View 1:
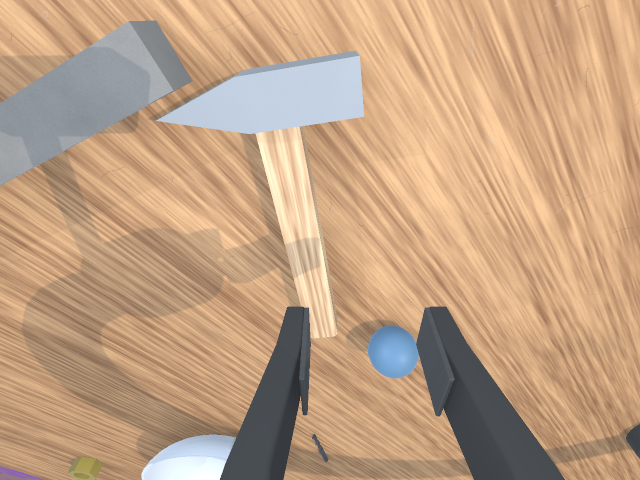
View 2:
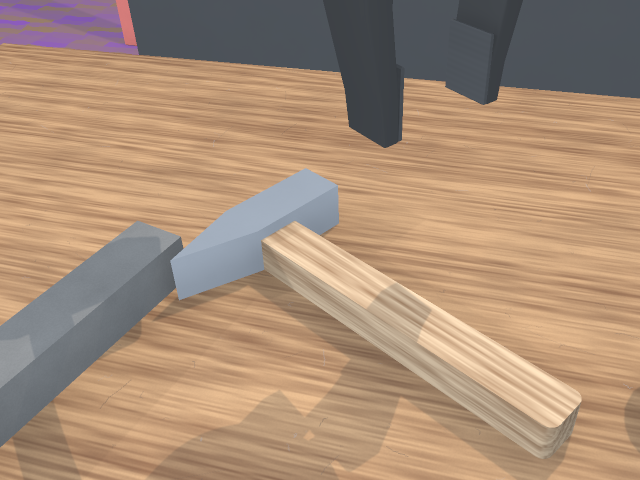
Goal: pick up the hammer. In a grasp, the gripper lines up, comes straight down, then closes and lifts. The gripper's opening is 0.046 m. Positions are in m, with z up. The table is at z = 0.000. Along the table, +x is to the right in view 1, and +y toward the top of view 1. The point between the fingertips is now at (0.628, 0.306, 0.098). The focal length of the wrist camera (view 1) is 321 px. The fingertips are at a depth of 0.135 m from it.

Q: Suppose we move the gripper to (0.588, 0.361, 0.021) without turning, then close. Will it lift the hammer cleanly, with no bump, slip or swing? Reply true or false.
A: false
